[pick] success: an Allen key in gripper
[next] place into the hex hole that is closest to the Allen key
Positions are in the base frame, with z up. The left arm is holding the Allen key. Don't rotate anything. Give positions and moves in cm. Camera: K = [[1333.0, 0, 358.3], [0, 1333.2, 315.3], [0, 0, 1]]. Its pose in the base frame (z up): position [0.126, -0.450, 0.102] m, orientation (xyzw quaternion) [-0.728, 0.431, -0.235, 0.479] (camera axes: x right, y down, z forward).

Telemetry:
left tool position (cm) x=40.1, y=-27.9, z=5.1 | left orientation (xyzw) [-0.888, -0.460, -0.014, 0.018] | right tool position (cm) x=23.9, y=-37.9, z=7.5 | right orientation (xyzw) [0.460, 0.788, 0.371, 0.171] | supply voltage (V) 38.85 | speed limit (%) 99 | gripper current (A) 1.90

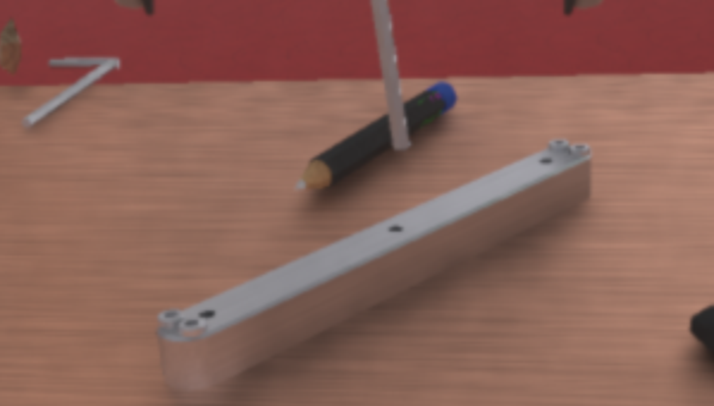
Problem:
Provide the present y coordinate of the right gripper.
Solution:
-37.9 cm
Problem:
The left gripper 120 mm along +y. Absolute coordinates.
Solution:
x=40.1, y=-15.9, z=5.1
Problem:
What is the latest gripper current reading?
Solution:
1.90 A
